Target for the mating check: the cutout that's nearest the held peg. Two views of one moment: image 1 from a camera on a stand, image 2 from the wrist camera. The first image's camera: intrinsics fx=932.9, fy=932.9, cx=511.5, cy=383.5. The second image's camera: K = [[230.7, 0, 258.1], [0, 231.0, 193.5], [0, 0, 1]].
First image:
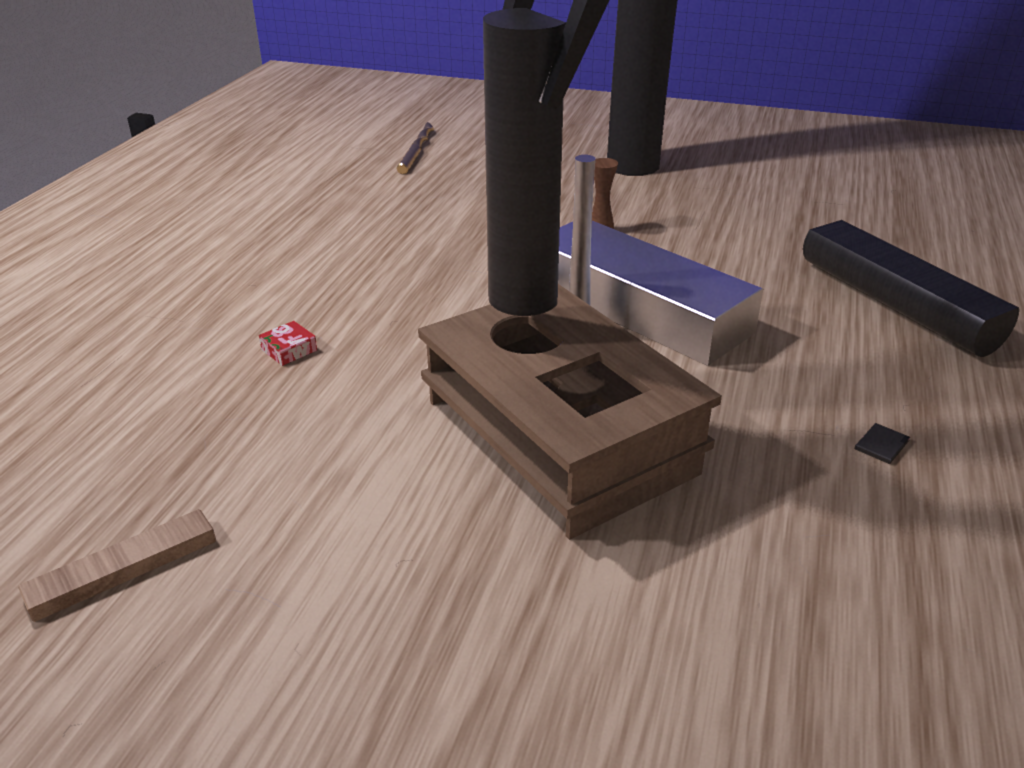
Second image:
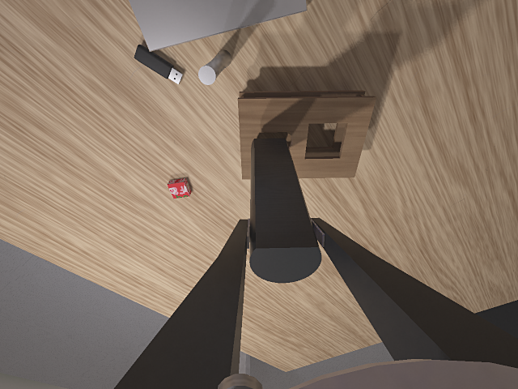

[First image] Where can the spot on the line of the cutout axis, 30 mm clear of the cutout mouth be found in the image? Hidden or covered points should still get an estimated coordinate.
[528, 283]
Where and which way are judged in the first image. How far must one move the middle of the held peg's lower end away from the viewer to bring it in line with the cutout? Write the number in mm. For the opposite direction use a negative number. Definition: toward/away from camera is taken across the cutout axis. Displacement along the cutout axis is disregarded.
-6.0
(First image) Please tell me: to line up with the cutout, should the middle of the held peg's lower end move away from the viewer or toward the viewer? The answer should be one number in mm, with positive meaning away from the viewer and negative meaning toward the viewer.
-6.0
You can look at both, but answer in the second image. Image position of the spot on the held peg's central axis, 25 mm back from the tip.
[271, 159]
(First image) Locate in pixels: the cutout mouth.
[527, 333]
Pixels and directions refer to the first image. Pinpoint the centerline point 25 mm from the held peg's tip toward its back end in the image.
[524, 255]
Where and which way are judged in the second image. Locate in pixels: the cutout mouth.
[274, 142]
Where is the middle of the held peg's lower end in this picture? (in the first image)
[523, 297]
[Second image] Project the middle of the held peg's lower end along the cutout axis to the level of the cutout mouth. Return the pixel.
[268, 141]
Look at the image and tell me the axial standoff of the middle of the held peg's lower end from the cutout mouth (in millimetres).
18.3
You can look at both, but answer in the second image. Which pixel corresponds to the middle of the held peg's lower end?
[269, 148]
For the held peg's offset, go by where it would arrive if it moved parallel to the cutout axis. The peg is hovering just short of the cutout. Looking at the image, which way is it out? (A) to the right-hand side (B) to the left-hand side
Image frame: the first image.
B
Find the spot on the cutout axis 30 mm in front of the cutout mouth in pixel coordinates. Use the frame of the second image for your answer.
[276, 154]
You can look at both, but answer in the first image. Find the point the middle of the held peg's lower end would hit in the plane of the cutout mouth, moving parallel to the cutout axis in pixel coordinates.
[523, 327]
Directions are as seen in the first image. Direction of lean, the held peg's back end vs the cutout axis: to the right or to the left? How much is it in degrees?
0 degrees
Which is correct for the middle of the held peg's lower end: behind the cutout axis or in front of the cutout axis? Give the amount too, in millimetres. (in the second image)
2.7 mm in front
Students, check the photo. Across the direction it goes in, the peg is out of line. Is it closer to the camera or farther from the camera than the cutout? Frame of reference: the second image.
Closer
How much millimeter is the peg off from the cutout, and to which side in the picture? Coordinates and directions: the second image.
5.9 mm to the left
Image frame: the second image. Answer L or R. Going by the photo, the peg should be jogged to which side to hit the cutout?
R
